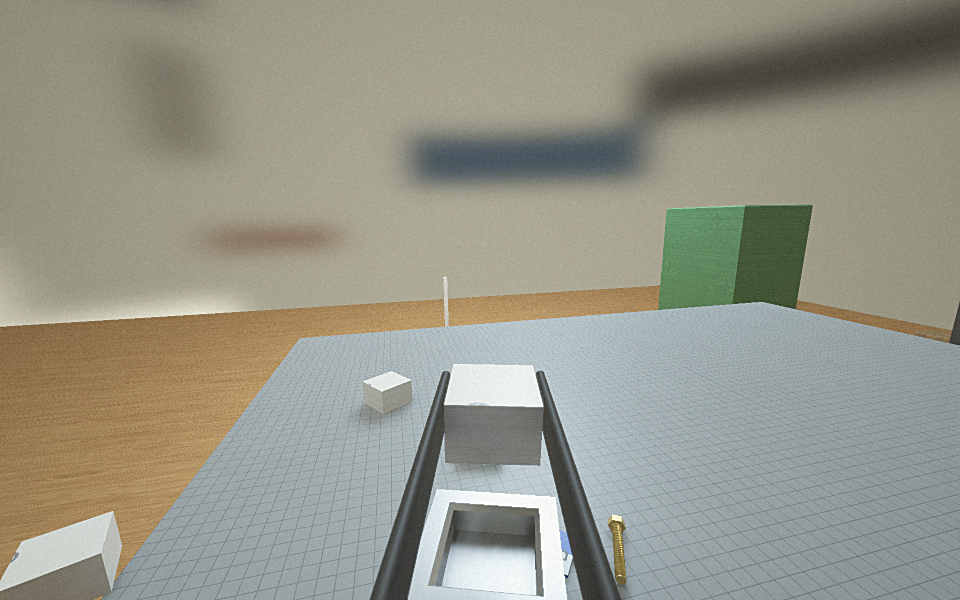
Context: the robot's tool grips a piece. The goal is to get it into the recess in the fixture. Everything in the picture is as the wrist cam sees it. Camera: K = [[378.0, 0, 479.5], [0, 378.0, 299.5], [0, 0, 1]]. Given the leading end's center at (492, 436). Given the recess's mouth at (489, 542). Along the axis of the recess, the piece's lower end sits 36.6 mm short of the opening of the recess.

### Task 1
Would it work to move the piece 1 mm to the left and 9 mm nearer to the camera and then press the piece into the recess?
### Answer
No. Tilt the piece's back end 2 degrees further from the camera, pivoting on its leading end. Roll it 5 degrees clockwise, as seen from its back end. Then make that move, and guide it straight in.

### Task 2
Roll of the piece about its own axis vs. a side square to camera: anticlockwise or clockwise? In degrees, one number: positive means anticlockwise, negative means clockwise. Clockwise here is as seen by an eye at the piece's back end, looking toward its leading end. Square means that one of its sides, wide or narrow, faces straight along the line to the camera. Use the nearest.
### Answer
+1

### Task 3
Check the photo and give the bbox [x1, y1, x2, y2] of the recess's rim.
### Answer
[435, 505, 537, 590]

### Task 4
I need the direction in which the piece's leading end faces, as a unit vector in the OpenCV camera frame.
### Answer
[-0.01, 0.97, 0.25]

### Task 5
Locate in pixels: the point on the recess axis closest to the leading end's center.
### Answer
(488, 451)

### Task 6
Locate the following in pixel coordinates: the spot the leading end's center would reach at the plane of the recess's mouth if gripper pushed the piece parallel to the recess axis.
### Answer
(493, 521)
